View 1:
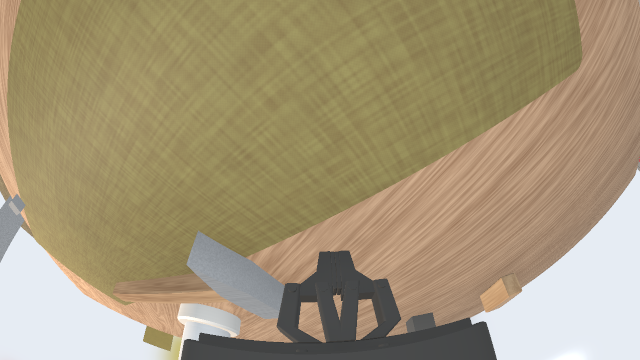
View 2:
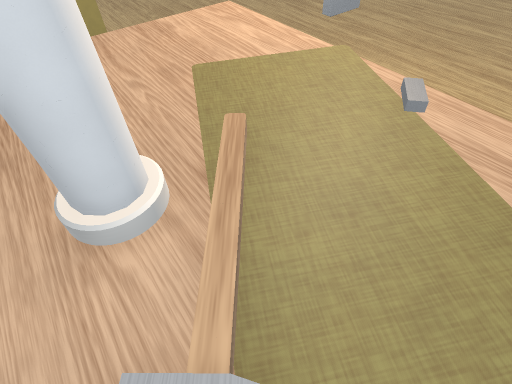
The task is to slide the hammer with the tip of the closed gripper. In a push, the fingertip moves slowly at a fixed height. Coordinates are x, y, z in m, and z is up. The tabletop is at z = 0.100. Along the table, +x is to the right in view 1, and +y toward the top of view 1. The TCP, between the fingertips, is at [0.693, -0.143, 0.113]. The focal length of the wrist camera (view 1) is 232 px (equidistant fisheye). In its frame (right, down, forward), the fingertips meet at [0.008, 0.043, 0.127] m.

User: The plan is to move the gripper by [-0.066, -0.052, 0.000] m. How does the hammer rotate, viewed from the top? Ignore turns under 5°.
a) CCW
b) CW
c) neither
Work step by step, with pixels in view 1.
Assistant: The push goes from [334, 255] to [244, 289].
In view 1, it goes mostly left.
The center of mass is at [231, 289].
The push's line passes through the center of mass.
Pushing left, through the center of mass, slides it with almost no turn.
Answer: c

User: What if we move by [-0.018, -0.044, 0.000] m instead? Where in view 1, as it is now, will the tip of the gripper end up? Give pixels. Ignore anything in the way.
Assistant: [306, 286]
